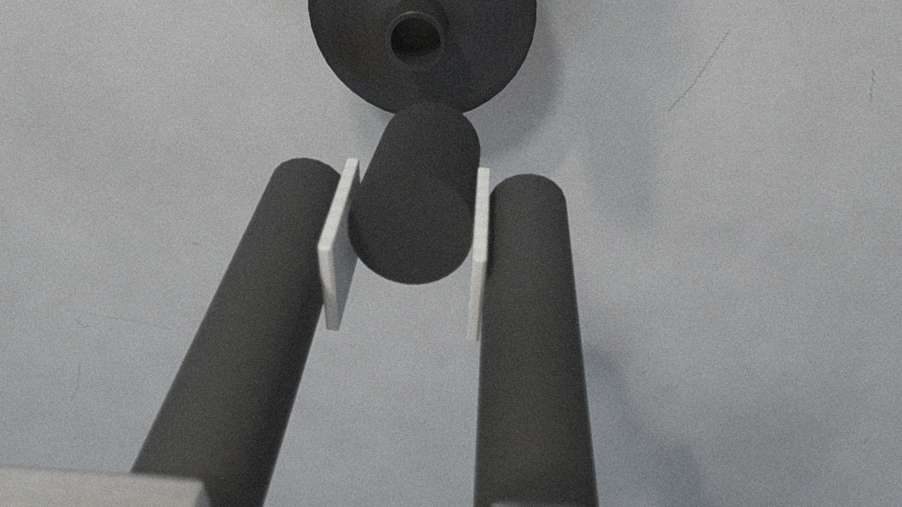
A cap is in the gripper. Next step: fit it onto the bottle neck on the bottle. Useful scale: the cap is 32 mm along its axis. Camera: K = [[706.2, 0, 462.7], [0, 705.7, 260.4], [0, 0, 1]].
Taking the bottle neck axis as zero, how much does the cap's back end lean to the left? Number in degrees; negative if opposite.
3
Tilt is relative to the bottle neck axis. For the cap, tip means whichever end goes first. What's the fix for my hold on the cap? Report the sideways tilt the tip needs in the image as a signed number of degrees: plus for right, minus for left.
-3°
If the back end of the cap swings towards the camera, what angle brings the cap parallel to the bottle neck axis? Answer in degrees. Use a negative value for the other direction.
-9
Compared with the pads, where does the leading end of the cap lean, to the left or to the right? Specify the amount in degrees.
1° right
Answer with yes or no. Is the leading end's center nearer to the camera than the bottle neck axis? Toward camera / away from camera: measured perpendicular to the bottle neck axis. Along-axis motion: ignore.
No
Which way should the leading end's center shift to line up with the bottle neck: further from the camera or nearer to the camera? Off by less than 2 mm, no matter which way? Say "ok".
Nearer
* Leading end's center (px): (430, 150)
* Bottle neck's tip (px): (415, 42)
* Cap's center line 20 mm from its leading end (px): (419, 196)
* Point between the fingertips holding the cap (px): (418, 203)
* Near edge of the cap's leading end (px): (440, 102)
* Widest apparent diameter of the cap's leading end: 100 px
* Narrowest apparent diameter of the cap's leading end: 93 px
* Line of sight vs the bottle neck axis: 22°
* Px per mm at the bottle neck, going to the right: 4.9
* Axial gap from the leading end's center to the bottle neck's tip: 30.0 mm
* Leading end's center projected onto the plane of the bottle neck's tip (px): (441, 78)
